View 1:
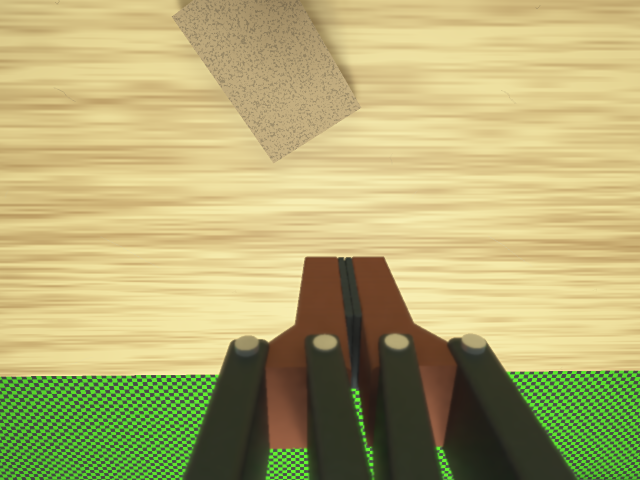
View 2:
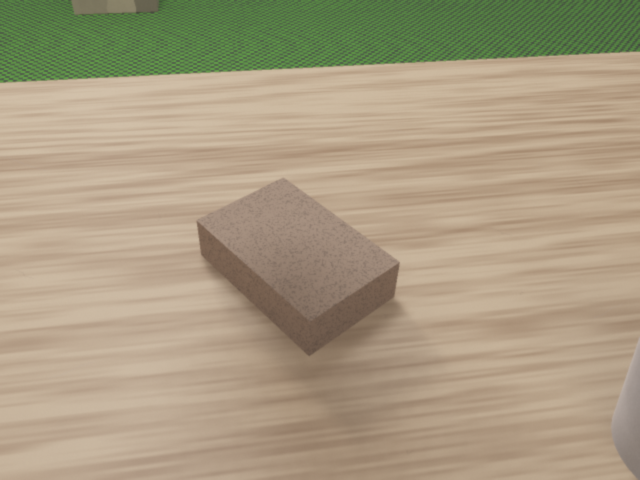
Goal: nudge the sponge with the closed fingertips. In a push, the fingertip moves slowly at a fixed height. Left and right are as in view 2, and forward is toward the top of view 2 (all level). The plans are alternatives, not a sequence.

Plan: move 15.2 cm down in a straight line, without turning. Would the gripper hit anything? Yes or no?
No

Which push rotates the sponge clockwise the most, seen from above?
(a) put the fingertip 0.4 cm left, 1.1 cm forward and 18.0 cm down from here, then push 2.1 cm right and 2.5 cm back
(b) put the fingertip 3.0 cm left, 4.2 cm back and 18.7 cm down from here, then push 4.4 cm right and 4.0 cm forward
(b)

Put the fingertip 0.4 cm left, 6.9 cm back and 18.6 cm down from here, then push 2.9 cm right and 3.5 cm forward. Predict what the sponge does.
It slides, and turns clockwise by about 30° (seen from above).

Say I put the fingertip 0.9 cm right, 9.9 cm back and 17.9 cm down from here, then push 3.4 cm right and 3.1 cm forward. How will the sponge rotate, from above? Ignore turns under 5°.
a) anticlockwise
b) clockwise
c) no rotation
a

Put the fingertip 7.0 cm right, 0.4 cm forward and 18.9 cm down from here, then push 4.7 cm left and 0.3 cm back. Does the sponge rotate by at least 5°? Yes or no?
Yes

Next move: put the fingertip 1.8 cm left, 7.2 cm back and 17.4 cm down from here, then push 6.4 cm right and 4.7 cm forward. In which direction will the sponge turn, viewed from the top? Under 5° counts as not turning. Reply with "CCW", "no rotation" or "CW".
CW
